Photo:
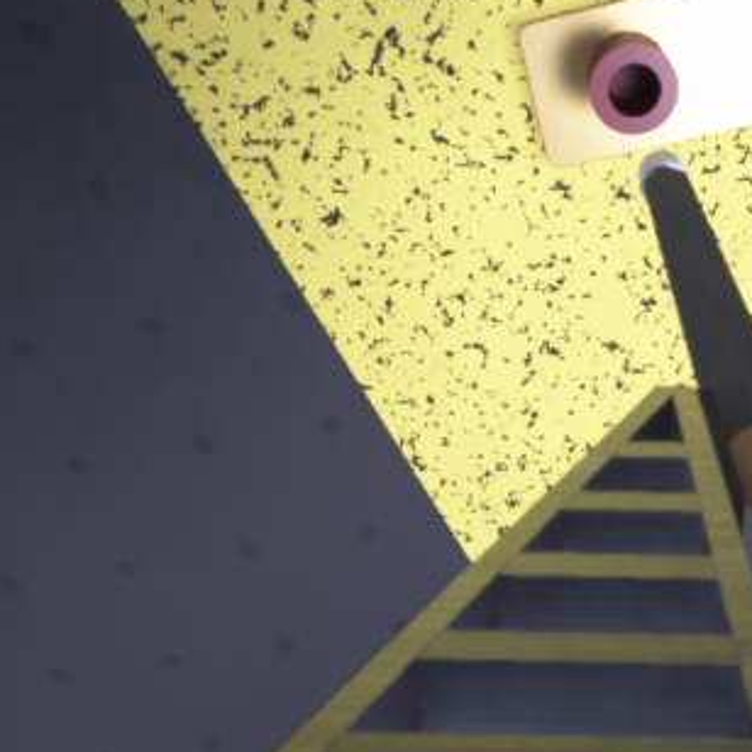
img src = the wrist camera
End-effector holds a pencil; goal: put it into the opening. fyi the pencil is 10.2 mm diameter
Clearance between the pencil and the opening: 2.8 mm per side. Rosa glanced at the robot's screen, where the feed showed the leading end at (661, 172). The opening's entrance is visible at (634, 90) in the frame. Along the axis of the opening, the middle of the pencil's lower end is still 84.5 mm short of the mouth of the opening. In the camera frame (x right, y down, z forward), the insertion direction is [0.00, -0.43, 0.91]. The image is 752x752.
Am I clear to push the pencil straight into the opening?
Yes. It's lined up and straight, so push it straight in.
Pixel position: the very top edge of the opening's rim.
(635, 62)
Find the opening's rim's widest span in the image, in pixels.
55 px
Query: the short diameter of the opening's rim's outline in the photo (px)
53 px
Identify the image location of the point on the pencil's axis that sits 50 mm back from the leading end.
(689, 252)
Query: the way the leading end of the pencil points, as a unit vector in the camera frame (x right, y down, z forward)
[0.00, -0.43, 0.91]
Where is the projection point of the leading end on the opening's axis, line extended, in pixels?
(661, 164)
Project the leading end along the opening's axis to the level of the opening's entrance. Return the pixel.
(634, 96)
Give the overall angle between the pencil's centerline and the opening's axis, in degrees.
0 deg
